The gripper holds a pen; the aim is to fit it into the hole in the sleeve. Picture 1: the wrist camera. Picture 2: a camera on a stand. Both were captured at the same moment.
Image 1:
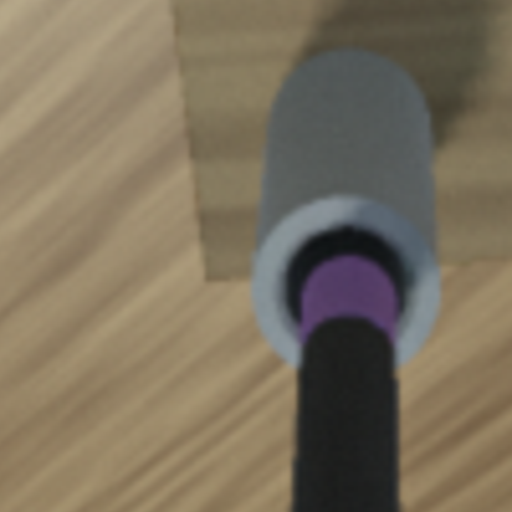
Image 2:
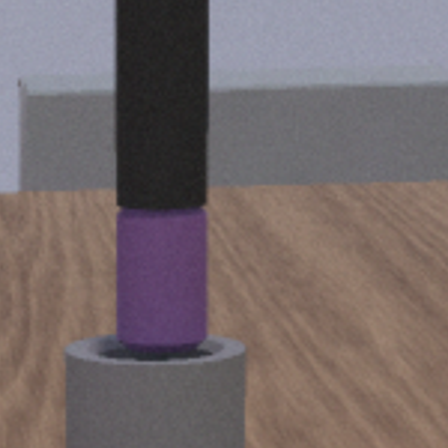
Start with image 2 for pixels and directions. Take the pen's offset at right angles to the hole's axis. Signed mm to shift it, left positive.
1 mm
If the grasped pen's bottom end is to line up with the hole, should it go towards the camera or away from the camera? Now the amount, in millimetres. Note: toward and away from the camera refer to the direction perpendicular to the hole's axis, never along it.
0 mm
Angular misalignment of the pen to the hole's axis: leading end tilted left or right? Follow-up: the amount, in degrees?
0.0°
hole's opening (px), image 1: (345, 292)
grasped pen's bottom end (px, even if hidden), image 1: (349, 299)
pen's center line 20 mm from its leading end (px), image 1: (347, 389)
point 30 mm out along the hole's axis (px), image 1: (343, 432)
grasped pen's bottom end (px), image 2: (161, 346)
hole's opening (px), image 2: (155, 348)
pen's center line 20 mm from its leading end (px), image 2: (161, 148)
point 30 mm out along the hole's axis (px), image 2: (155, 47)
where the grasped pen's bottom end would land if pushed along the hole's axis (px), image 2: (161, 348)
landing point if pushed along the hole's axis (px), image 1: (349, 298)
